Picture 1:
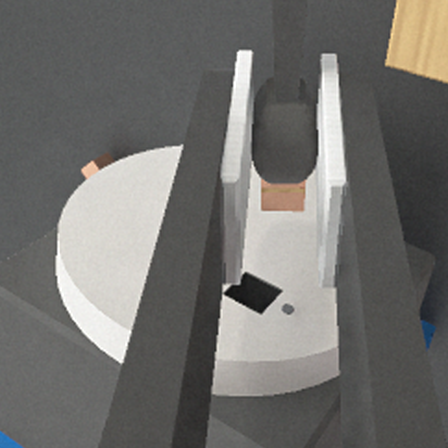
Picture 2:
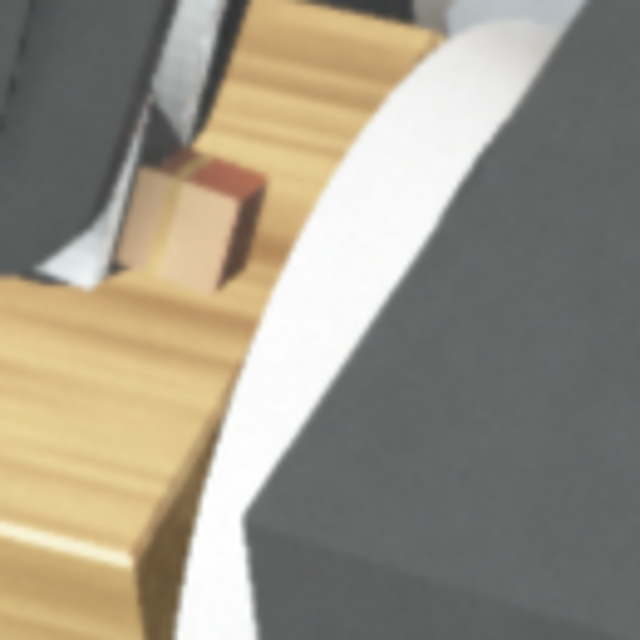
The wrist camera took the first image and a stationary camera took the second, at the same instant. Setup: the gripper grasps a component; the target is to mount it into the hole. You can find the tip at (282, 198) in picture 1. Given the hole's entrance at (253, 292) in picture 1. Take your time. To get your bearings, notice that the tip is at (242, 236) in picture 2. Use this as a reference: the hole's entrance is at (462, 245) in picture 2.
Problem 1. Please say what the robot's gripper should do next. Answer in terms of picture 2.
Tilt the component's tail end 3° toward the bottom of the picture and 10° away from the viewer, pivoting on its tip. Turn it 30° clockwise, as seen from its tail end. Move the component 3 mm toward the top of the picture and 3 mm toward the viewer. Then slide it straight in.

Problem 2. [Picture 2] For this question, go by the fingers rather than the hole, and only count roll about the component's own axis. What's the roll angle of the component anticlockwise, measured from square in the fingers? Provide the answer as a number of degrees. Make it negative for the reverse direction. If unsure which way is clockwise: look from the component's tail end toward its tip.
+2
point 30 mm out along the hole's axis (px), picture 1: (283, 134)
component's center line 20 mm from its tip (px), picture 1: (286, 91)
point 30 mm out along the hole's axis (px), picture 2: (50, 126)
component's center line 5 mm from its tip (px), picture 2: (172, 211)
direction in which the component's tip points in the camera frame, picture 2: [0.93, 0.31, -0.22]
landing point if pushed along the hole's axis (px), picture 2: (466, 301)
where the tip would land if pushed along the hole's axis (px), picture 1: (266, 276)
